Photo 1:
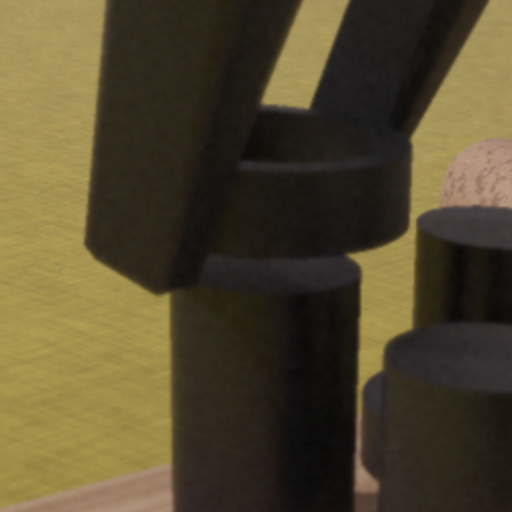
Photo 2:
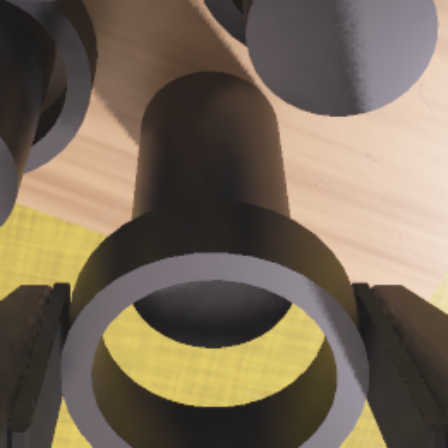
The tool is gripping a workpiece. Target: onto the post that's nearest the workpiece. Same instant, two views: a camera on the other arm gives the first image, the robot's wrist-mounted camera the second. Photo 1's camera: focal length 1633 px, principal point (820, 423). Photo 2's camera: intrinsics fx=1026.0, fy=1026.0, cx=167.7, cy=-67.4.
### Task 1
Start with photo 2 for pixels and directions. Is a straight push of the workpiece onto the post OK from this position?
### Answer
Yes. It's lined up and straight, so push it straight on.
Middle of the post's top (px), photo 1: (267, 265)
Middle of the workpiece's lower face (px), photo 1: (258, 217)
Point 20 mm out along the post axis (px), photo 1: (268, 95)
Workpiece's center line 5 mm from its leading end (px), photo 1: (258, 174)
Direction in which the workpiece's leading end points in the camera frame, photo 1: [-0.13, 0.93, 0.35]
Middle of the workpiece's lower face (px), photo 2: (212, 318)
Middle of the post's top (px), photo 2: (211, 279)
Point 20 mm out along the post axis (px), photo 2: (213, 404)
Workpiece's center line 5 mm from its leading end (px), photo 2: (213, 349)
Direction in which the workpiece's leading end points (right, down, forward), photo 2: [0.03, -0.35, 0.94]
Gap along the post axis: 5.7 mm
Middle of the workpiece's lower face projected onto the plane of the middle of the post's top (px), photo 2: (212, 286)
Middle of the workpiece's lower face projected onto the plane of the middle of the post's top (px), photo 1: (258, 264)
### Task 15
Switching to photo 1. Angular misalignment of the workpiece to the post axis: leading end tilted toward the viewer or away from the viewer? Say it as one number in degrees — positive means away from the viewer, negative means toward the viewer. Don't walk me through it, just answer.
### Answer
0
